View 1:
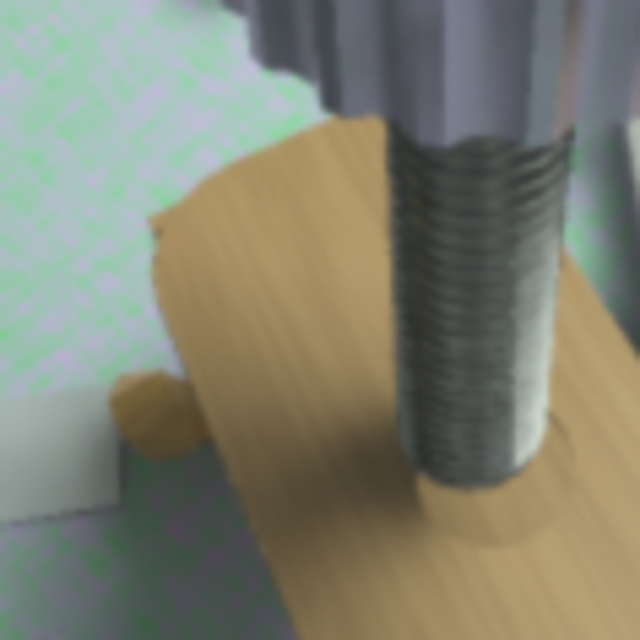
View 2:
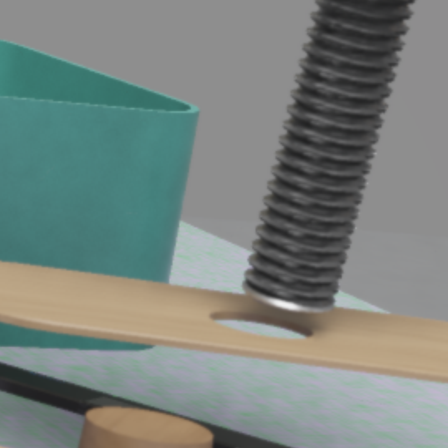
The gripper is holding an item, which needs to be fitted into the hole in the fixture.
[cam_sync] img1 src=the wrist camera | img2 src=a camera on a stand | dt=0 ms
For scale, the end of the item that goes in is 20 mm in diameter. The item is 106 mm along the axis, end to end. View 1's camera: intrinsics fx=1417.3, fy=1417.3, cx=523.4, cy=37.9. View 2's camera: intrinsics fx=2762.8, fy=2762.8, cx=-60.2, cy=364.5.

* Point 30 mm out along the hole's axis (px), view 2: (288, 180)
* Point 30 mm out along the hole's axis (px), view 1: (481, 371)
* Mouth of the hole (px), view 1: (495, 468)
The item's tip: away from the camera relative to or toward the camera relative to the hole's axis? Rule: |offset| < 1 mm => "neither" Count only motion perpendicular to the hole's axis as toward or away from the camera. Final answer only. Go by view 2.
Away
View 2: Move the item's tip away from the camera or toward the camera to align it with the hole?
Toward
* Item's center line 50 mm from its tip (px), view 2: (348, 62)
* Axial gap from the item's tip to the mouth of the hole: 5.8 mm
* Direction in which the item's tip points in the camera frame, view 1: [-0.04, 0.69, 0.72]
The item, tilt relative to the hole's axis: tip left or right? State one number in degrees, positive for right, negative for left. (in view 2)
-3.8
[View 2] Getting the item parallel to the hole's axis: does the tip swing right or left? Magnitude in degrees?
Right, 3.8°
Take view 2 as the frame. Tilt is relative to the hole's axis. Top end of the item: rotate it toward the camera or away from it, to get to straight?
Away
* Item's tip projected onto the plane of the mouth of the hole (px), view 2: (281, 326)
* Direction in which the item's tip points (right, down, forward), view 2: [-0.20, 0.92, 0.32]
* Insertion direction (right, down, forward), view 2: [-0.16, 0.96, 0.22]
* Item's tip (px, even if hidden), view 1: (470, 426)
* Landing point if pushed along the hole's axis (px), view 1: (472, 443)
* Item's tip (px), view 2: (286, 298)
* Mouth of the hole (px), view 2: (261, 324)
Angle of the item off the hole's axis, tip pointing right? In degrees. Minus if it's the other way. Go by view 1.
-5.5
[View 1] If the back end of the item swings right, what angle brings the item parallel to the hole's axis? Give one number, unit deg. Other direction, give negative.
-5.5
